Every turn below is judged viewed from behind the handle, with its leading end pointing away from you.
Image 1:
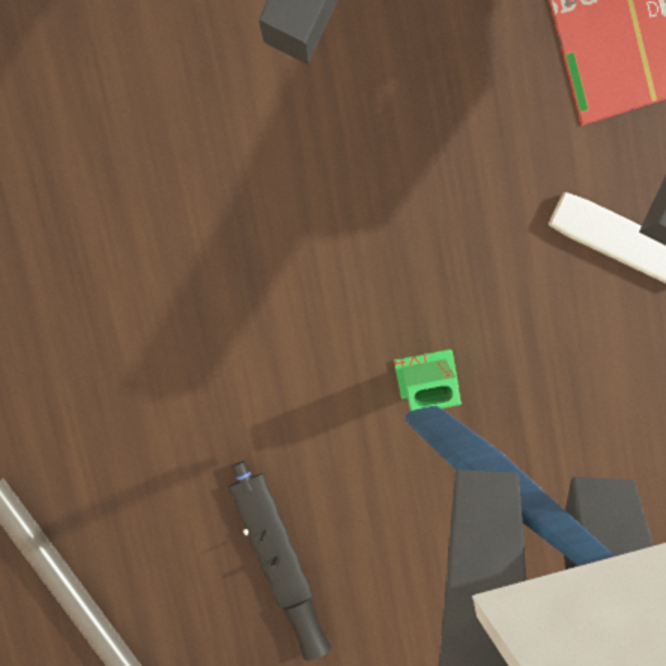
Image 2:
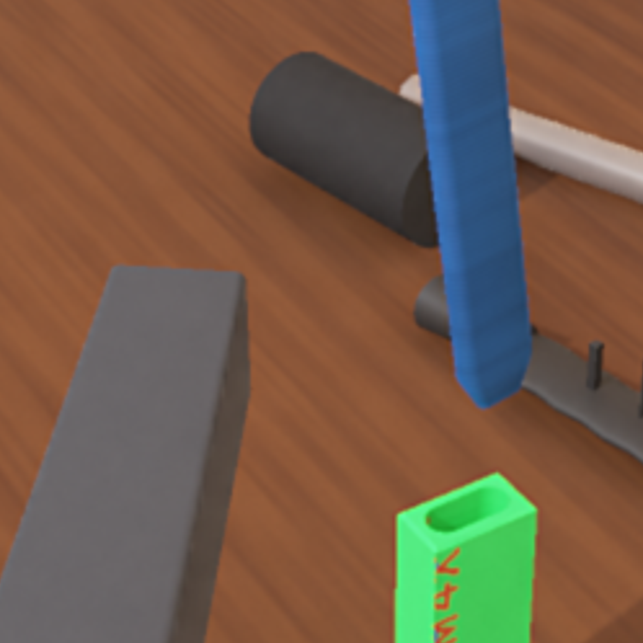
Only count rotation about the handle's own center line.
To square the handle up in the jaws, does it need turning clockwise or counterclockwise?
Clockwise
